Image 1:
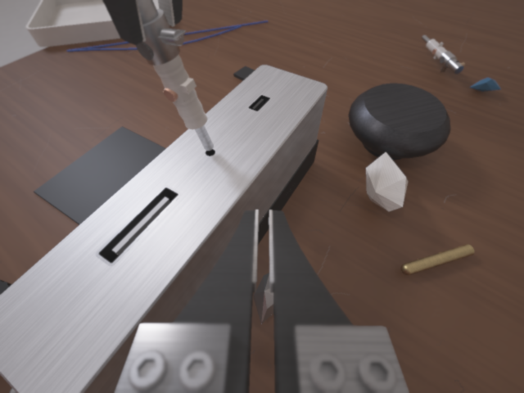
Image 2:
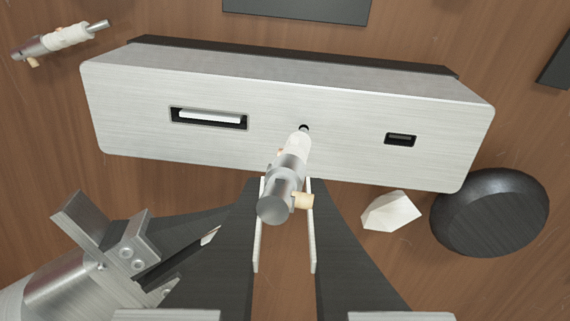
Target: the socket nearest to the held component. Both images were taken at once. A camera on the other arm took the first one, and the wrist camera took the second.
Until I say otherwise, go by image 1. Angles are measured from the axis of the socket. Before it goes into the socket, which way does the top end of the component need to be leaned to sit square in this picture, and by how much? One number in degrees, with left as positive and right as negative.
-10.2°

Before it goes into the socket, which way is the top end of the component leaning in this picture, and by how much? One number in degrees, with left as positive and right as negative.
10.2°

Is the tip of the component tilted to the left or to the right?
The tip is tilted to the right.
